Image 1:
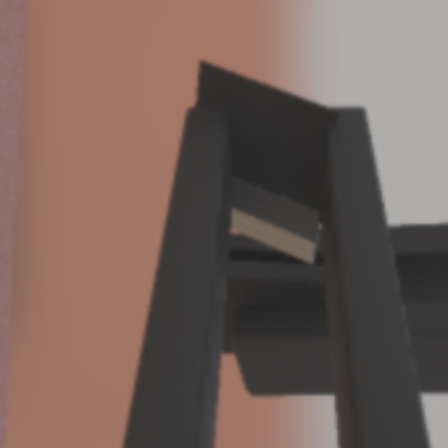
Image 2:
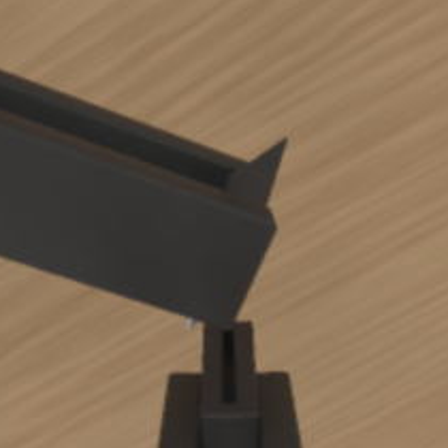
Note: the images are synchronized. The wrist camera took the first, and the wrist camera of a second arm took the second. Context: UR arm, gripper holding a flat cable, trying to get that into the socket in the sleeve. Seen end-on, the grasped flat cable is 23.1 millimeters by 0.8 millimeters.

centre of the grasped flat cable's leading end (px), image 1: (248, 234)
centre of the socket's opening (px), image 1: (297, 257)
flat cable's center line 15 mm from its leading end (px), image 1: (258, 156)
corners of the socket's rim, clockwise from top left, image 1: (224, 248), (370, 255), (370, 266), (223, 258)
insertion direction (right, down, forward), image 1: [0.01, 0.71, 0.71]
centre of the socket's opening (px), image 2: (228, 363)
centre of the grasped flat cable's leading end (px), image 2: (217, 300)
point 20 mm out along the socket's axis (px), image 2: (227, 256)
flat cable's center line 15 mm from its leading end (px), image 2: (239, 226)
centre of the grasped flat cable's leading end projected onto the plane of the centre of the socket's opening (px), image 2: (218, 340)
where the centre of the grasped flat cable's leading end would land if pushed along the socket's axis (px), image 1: (249, 263)
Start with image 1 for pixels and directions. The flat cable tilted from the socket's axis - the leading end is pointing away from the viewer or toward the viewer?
toward
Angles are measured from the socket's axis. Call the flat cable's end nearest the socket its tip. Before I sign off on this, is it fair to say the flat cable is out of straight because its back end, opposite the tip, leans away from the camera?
Yes
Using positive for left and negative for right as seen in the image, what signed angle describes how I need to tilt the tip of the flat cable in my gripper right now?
-7°
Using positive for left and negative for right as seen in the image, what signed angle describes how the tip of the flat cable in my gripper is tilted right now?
7°
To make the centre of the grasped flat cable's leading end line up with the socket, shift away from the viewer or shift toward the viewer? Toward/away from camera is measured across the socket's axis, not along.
away
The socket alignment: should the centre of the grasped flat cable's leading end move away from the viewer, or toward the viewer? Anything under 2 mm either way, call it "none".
none
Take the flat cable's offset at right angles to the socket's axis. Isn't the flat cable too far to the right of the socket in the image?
No
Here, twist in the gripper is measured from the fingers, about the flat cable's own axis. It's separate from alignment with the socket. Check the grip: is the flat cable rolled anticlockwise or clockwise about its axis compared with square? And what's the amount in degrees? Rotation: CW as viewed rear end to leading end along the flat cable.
28° clockwise
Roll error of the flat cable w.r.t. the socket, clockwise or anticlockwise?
clockwise
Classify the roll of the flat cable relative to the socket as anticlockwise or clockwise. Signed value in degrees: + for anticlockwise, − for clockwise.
-25
